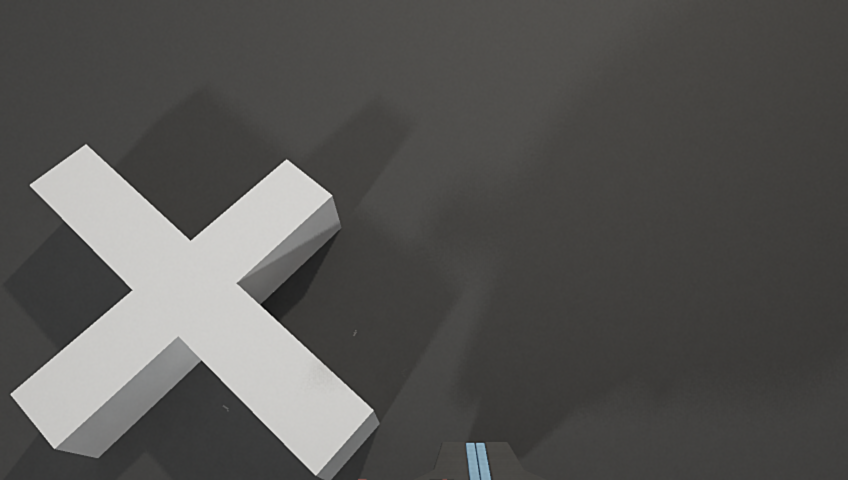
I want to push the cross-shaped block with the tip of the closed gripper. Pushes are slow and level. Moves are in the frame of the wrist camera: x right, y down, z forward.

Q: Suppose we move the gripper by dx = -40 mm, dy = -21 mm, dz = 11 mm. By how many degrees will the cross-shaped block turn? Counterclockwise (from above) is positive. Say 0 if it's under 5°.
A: 0

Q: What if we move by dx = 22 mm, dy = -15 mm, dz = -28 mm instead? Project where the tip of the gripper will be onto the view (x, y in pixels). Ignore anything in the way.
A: (618, 442)
